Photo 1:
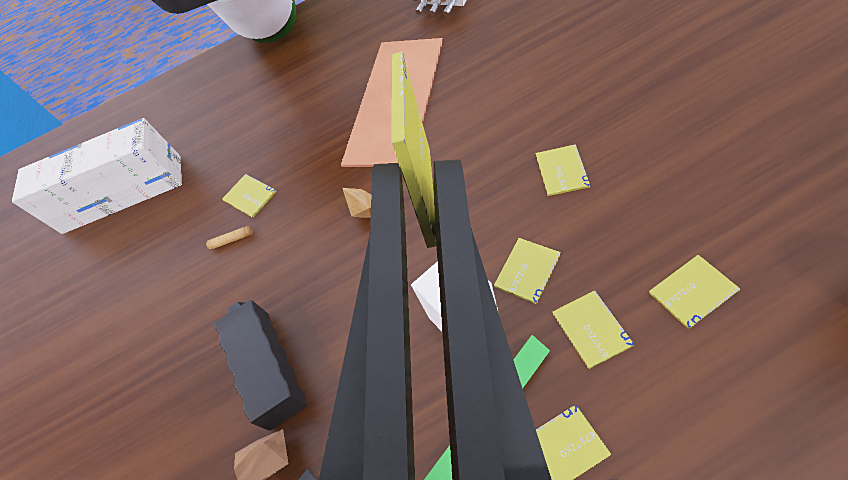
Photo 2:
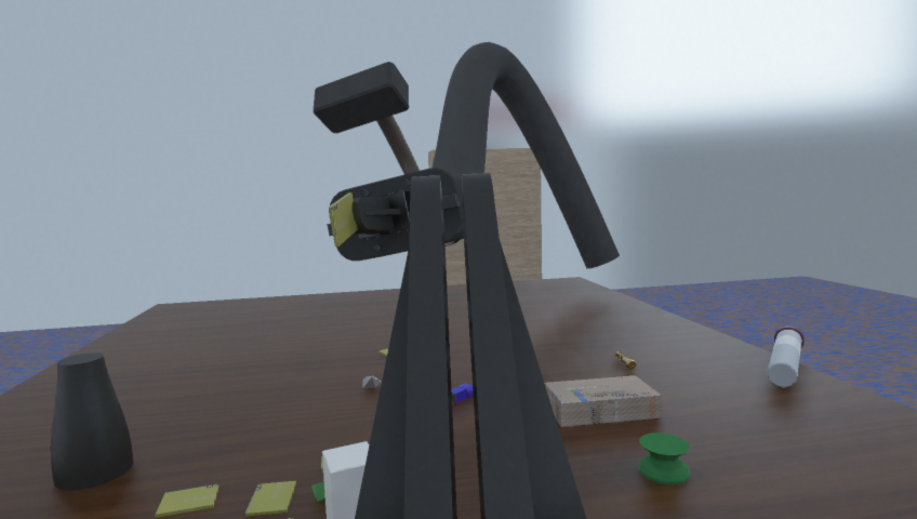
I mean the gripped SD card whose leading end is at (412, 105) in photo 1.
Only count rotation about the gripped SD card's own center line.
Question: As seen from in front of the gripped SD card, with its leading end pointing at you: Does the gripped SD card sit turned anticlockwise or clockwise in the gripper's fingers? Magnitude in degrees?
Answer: Clockwise, 11.6 degrees

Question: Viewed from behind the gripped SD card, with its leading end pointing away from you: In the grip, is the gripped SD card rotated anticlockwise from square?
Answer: Yes
